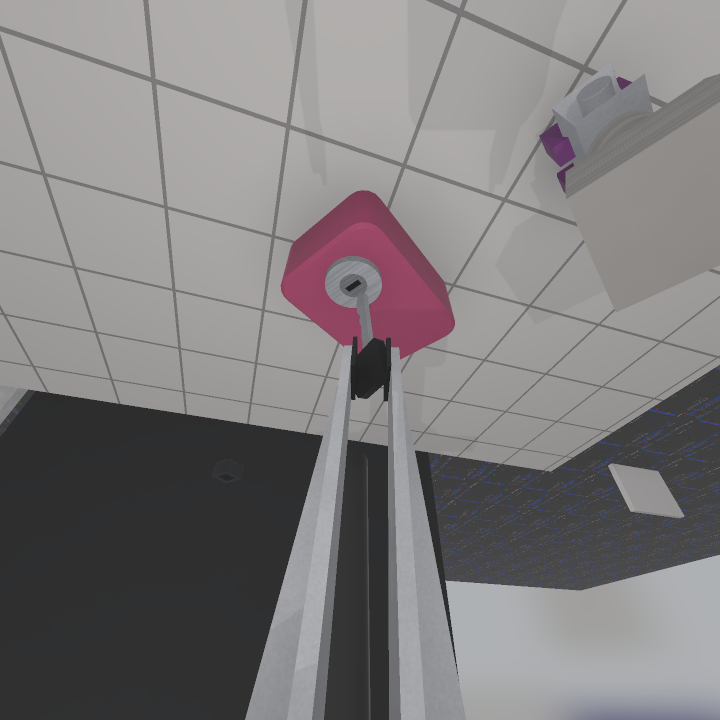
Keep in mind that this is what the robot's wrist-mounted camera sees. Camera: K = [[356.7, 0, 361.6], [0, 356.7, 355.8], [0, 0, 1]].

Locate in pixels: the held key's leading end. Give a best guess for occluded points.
x=361, y=294

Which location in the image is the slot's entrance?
x=353, y=285

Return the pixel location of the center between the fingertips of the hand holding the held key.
x=371, y=355

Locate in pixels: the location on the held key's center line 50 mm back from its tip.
x=371, y=384

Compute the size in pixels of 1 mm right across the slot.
2.1

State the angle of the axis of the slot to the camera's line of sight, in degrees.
36°

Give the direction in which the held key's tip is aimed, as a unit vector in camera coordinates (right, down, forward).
[-0.09, -0.83, 0.55]

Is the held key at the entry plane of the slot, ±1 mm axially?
yes

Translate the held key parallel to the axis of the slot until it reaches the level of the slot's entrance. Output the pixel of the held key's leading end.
x=361, y=293

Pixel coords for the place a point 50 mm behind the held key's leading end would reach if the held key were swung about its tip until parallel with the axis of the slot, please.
x=360, y=373

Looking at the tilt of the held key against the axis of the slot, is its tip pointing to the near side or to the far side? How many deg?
near side, 9°

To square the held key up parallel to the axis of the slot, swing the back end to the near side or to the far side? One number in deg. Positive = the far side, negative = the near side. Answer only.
-9

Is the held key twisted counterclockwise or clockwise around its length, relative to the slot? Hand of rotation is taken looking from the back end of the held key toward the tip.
counterclockwise

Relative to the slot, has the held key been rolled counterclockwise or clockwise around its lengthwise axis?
counterclockwise

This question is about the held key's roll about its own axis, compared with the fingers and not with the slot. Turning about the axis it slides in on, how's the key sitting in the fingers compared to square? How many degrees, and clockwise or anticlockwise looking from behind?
30 degrees clockwise

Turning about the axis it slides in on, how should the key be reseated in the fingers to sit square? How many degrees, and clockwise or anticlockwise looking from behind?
30 degrees anticlockwise

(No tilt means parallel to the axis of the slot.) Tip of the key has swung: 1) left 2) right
1

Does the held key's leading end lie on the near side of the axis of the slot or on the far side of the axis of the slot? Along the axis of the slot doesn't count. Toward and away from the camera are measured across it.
far side

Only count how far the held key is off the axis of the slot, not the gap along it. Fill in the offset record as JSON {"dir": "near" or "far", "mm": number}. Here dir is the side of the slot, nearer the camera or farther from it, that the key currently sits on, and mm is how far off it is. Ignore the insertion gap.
{"dir": "far", "mm": 4.4}

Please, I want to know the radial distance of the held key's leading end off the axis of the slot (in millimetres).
5.8 mm
